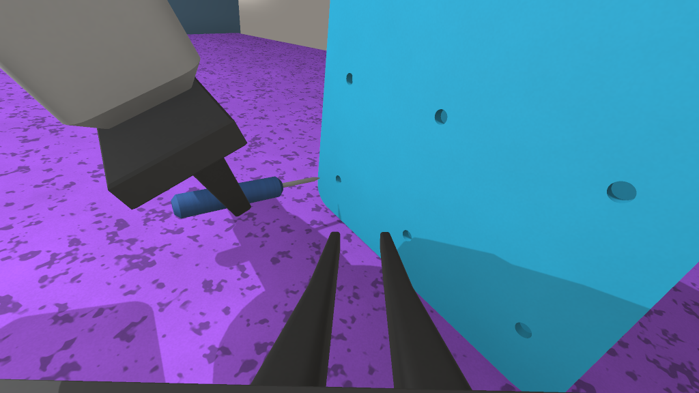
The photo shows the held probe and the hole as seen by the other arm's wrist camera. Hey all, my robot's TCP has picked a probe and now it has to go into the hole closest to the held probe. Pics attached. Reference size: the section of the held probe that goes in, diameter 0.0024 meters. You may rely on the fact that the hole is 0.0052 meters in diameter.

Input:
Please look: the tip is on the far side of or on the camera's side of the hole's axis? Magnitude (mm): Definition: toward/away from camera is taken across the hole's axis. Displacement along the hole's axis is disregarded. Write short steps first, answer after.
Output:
Tip at (319,177), hole at (338,180)
Gap along the axis ≈ 9.3 mm
Pushed straight in, it lands at (334,174)
Its miss has a component of 2.8 px away from the camera
Scale that way ≈ 0.96 px/mm
Offset = 2.8 / 0.96 = 2.9 mm
Answer: 2.9 mm to the far side

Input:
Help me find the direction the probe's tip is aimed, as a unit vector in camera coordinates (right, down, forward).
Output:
[0.81, -0.21, 0.54]

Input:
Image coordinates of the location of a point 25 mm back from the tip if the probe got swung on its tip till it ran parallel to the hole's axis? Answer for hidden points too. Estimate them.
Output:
(276,188)

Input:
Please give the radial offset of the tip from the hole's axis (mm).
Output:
4.5
